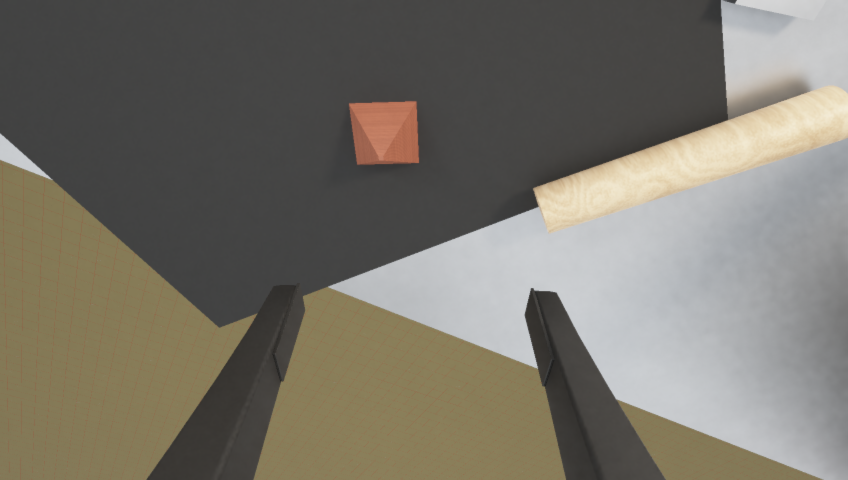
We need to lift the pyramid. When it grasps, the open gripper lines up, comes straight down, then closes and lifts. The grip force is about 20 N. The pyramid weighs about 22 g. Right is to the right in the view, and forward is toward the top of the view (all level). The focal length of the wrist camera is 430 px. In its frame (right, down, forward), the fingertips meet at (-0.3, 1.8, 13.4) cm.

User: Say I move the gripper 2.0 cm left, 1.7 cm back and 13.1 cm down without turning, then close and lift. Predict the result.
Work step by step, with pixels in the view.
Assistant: Open fingertips: (325, 159) and (446, 162)
Their height above the table: 4.6 cm
Way in: clear.
Between the pads: nothing. They close 1.0 cm short of it.
Answer: The fingers miss it, and close on air.

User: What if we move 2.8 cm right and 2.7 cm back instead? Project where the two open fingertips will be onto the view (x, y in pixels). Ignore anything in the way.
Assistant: (396, 352) and (596, 356)

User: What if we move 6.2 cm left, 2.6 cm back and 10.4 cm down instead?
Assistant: (240, 196) and (370, 199)

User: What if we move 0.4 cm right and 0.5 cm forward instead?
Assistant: (314, 285) and (544, 290)

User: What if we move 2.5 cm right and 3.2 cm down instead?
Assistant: (391, 236) and (579, 240)

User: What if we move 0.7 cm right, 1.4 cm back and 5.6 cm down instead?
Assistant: (353, 229) and (514, 233)

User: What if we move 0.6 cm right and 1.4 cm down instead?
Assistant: (328, 268) and (536, 273)

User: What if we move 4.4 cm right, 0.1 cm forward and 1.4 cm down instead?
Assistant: (443, 264) and (649, 269)

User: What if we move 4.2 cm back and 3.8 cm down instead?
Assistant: (338, 305) and (497, 309)
